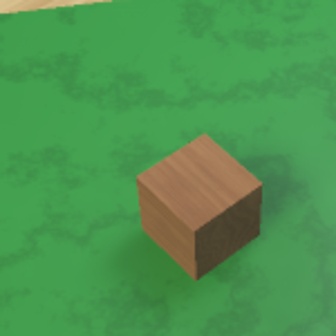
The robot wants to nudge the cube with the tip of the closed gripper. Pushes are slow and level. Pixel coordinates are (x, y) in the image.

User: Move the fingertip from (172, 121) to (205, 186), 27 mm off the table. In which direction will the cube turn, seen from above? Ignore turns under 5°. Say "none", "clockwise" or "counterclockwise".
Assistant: clockwise
